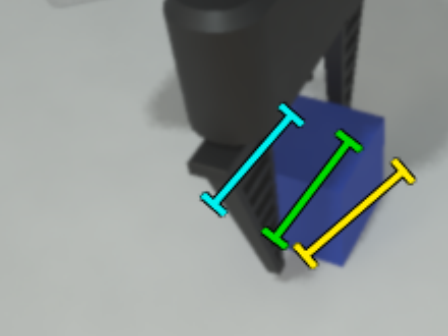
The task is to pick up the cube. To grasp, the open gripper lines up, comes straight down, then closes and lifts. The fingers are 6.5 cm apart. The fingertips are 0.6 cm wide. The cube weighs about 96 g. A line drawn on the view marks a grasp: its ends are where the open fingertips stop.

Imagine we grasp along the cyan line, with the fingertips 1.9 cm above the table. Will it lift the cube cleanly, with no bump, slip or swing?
No
